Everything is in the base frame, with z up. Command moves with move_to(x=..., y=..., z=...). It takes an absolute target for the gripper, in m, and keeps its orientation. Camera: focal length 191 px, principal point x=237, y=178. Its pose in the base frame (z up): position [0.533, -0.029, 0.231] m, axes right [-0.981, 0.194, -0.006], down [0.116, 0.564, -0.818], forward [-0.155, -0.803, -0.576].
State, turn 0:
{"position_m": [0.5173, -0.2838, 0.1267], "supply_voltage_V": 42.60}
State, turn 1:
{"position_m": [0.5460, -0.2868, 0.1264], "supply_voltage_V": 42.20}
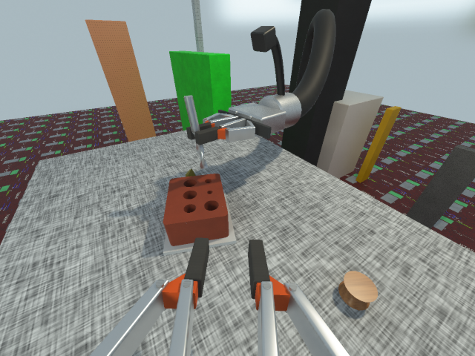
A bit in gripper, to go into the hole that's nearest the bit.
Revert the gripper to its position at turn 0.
move_to(x=0.5173, y=-0.2838, z=0.1267)
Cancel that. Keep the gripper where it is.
move_to(x=0.5460, y=-0.2868, z=0.1264)
